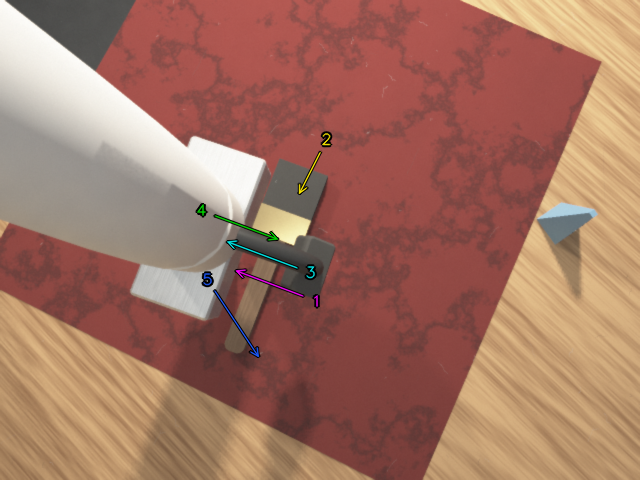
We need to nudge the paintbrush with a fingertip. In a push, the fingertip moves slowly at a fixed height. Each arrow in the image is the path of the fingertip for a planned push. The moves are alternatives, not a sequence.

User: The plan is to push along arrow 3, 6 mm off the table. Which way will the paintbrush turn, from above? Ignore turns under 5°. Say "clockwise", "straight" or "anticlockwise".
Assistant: clockwise

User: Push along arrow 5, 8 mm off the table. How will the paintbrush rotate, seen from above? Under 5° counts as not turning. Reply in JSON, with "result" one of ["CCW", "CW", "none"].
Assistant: {"result": "CCW"}

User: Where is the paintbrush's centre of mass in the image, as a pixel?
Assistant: (276, 238)
